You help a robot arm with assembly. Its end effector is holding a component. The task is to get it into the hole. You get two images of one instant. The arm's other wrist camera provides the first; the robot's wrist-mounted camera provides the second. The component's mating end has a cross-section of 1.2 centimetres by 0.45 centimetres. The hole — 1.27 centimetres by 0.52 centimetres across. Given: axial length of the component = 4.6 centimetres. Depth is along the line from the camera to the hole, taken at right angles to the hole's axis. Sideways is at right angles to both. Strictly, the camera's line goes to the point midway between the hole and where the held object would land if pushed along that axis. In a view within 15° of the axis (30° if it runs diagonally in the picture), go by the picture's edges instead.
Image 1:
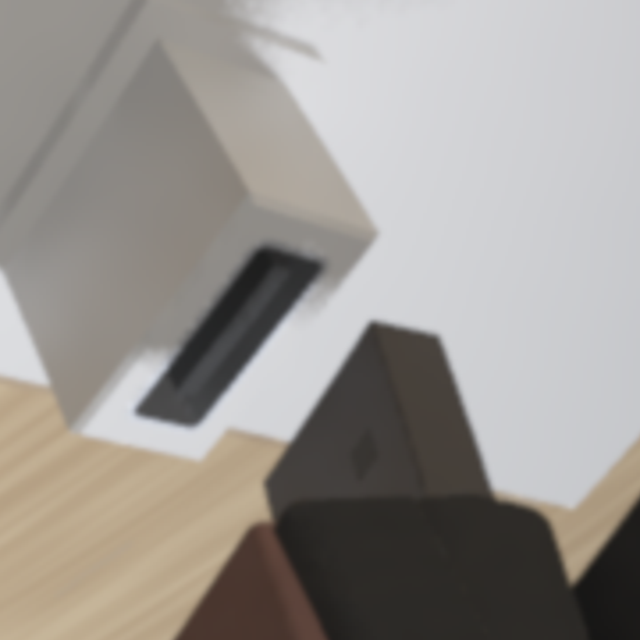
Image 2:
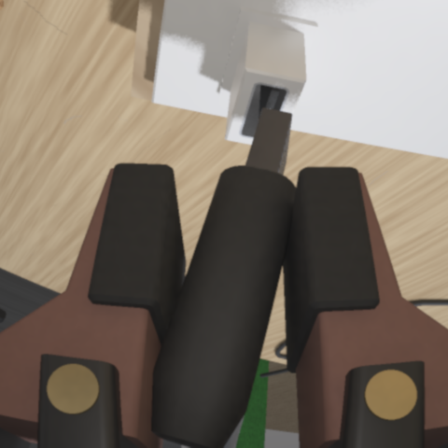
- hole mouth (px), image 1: (227, 340)
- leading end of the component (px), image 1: (349, 409)
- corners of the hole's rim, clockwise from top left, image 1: (259, 242), (327, 263), (195, 429), (128, 414)
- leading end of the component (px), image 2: (275, 135)
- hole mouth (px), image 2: (263, 113)
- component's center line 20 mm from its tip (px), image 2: (243, 250)
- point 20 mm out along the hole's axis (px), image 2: (257, 212)
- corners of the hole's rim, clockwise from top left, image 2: (256, 83), (287, 89), (268, 140), (240, 134)
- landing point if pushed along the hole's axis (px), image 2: (276, 97)
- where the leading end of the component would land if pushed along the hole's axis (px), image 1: (286, 288)

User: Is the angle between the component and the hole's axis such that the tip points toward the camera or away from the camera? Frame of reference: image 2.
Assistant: toward

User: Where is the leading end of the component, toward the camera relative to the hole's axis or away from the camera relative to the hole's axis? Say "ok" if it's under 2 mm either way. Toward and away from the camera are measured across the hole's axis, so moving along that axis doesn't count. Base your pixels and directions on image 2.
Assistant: toward

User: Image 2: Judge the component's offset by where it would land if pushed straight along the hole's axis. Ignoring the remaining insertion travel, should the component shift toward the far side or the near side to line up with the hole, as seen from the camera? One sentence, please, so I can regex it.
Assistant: It should shift toward the far side.

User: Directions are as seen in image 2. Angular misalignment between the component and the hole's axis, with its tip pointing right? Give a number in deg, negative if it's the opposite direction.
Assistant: +10

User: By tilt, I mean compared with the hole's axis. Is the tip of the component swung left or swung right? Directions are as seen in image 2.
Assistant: It's swung right.

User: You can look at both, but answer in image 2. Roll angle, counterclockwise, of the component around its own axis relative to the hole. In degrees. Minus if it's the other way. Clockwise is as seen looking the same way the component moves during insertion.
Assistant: +11

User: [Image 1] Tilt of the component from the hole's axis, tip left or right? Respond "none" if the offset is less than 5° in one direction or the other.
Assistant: right

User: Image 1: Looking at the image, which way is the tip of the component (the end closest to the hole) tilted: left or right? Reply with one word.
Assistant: right
